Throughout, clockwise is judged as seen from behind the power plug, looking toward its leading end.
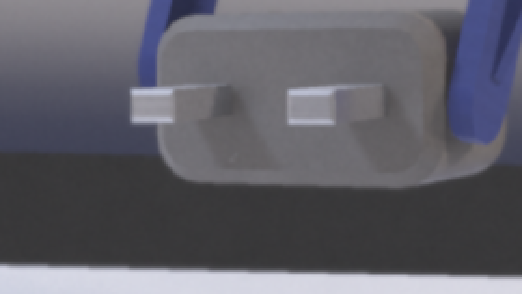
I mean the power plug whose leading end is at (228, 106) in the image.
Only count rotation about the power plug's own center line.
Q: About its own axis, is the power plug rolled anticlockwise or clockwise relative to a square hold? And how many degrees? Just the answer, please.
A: Clockwise, 6°
